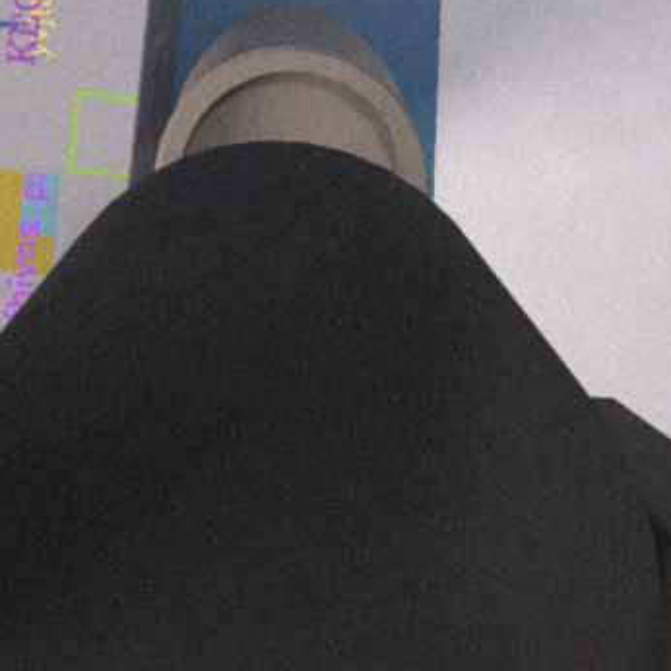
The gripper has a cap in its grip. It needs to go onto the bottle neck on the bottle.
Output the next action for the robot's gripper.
Swing the cap's back end 2.2° further from the camera, pivoting on its leading end. Shift the cap 2.5 mm to the right and 8.2 mm nearer to the camera. Then slide it straight on.
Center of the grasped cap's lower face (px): (273,388)
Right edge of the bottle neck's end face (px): (425,186)
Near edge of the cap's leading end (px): (273,140)
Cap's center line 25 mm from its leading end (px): (270,569)
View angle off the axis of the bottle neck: 17.1°
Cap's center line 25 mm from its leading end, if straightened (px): (267,581)
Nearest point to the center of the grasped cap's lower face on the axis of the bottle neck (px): (295,316)
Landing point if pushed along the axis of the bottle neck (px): (277,230)
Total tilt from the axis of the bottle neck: 2.3°
